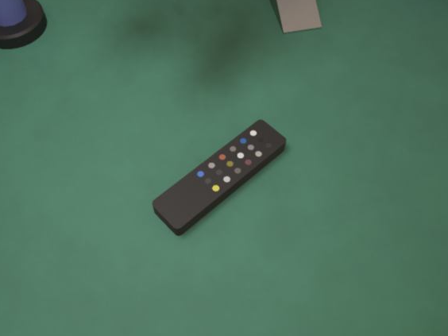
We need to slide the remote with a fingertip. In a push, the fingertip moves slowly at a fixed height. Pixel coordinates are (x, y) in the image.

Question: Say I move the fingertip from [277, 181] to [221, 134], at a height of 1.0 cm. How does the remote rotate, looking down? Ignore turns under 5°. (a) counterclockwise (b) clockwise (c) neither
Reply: a
